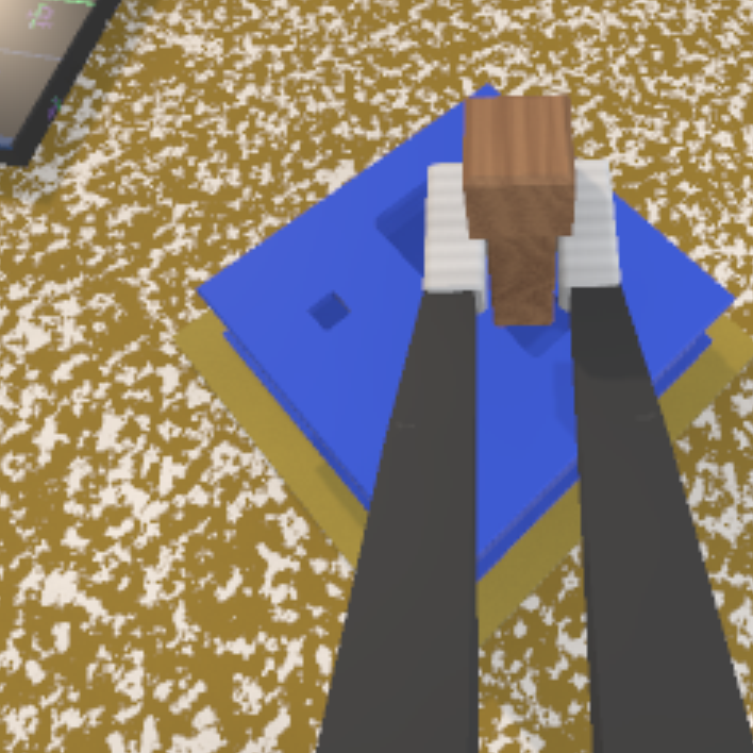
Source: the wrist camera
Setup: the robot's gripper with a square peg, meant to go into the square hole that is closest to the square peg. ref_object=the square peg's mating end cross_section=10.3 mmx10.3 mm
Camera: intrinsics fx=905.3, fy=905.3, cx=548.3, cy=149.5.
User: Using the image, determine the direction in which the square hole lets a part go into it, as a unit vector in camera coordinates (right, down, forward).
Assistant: [-0.06, 0.56, 0.82]

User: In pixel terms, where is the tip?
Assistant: (522, 298)

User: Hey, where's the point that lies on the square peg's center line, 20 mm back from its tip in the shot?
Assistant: (521, 243)

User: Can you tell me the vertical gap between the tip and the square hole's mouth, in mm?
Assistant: 10.2

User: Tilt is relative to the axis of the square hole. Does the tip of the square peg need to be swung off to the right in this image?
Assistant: No.

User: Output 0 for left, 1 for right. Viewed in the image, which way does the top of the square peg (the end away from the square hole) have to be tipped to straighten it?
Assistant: 1

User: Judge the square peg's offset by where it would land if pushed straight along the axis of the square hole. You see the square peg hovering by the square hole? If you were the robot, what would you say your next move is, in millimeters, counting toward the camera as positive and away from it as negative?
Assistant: -1.1 mm

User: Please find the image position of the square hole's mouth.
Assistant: (536, 317)

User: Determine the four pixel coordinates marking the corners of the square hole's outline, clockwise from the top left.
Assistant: (491, 316), (537, 277), (581, 319), (535, 360)

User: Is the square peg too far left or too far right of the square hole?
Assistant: left

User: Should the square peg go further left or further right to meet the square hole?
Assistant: right

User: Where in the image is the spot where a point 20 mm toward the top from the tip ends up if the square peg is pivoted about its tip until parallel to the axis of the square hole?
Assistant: (527, 243)

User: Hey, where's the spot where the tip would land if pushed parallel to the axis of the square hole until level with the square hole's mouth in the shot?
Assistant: (520, 322)
